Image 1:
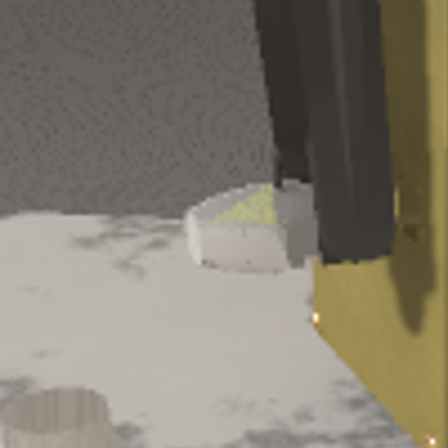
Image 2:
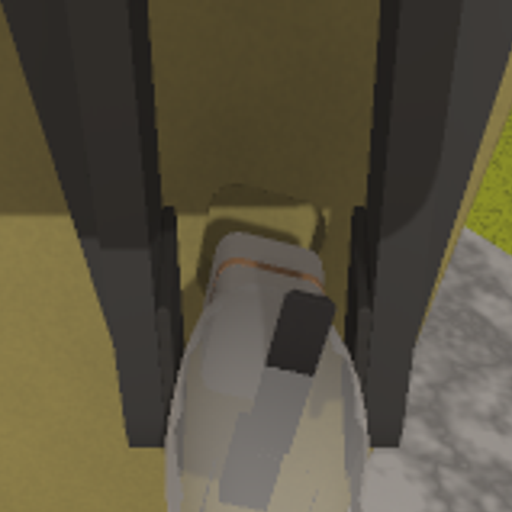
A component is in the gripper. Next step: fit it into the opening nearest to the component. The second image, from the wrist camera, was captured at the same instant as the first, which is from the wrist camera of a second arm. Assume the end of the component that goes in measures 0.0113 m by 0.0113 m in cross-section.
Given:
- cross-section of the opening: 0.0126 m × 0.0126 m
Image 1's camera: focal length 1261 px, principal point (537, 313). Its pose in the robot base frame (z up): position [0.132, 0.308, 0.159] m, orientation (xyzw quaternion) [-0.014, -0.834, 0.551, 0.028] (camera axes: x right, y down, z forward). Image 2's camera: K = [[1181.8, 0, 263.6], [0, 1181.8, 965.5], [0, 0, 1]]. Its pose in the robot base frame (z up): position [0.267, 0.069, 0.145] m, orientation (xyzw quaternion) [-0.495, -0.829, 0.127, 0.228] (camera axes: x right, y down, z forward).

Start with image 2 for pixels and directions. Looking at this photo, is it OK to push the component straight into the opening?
Yes. It's lined up and straight, so slide it straight in.

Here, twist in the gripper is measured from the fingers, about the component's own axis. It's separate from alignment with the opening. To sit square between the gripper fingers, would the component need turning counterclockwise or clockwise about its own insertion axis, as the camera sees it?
Counterclockwise

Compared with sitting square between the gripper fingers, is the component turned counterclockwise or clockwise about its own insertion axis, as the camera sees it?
Clockwise

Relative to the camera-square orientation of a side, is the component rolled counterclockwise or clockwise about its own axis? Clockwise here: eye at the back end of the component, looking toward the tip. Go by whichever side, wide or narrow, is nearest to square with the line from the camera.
Clockwise
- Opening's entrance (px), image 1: (407, 209)
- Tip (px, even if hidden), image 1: (382, 212)
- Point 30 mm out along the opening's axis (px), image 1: (280, 226)
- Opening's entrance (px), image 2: (260, 253)
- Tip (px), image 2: (261, 289)
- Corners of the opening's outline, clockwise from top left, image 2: (216, 179), (333, 210), (299, 319), (191, 293)
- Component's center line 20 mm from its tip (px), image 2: (264, 419)
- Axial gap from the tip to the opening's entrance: 6.2 mm
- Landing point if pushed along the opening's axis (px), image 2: (260, 252)
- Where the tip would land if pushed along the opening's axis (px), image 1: (407, 209)
